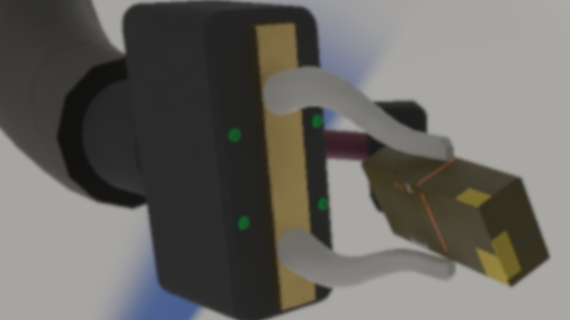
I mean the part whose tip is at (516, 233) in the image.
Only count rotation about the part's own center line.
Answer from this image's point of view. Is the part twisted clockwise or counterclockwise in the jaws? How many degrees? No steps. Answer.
Counterclockwise, 23.8°
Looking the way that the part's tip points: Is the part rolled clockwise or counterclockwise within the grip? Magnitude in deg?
Clockwise, 23.8°
